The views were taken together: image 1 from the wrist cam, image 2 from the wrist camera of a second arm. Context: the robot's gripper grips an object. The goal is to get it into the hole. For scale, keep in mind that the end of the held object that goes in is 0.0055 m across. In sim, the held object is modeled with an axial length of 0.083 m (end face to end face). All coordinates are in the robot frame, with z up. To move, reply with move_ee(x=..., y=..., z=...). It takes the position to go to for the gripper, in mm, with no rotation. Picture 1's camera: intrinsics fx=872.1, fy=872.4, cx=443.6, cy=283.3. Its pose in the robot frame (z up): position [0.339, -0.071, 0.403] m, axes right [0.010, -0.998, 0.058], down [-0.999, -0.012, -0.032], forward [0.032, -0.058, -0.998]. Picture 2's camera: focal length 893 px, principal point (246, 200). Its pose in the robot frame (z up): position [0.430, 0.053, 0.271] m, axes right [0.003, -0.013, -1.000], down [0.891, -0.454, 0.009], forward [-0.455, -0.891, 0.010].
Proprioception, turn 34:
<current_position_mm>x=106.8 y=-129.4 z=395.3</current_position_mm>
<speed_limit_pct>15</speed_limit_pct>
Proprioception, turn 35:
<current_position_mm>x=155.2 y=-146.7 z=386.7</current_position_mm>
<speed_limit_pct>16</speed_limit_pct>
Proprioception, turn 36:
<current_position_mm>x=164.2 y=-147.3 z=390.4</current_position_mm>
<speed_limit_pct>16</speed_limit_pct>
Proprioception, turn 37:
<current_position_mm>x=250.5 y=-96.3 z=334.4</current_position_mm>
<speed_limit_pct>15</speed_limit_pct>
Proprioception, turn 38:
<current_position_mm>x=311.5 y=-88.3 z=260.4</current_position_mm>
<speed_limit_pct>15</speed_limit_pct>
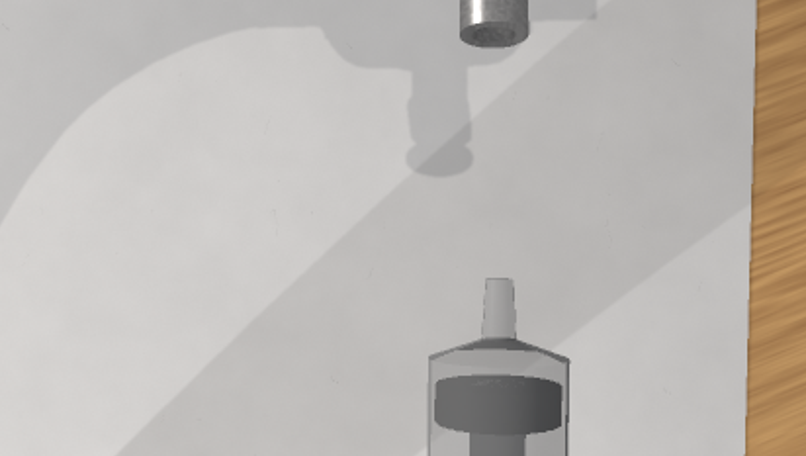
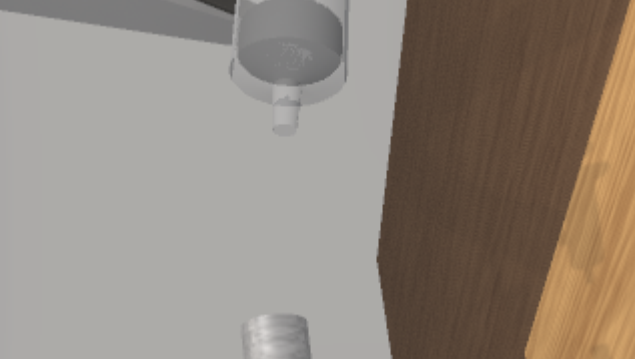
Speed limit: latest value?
15%
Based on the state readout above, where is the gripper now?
x=311.5 y=-88.3 z=260.4
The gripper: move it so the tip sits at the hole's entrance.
move_ee(x=349.7, y=-86.8, z=263.0)
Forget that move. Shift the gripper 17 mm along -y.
move_ee(x=311.5, y=-105.3, z=260.4)
